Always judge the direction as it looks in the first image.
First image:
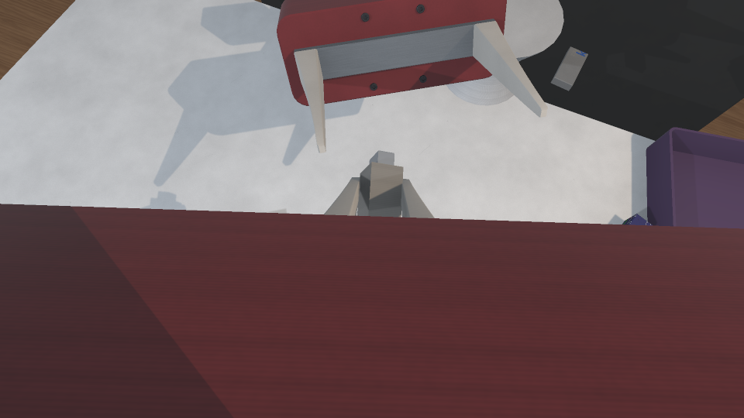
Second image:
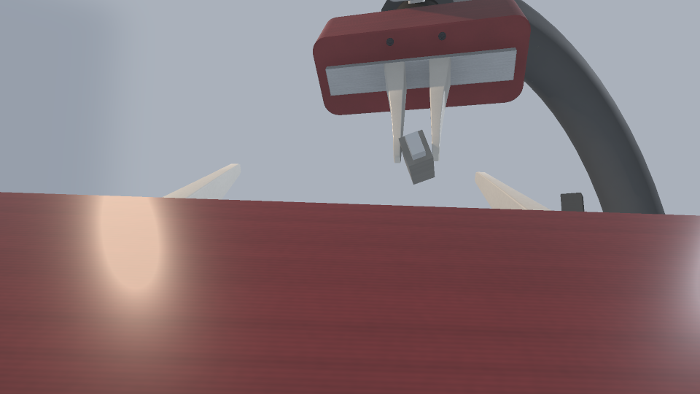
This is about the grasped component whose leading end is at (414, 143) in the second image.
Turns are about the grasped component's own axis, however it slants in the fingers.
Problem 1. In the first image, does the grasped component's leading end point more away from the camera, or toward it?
Away
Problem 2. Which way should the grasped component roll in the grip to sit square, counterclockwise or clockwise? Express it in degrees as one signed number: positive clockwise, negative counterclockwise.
-18
